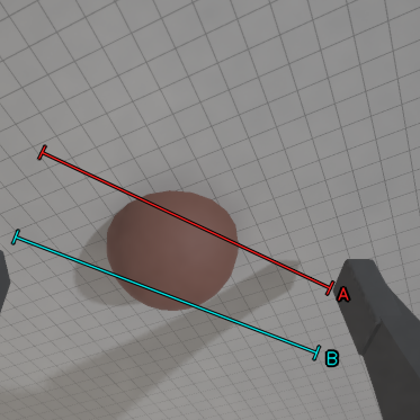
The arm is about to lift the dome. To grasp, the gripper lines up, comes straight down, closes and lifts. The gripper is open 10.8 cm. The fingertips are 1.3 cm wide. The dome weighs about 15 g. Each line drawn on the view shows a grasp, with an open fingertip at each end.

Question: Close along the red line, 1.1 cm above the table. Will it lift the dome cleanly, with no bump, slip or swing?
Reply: No.
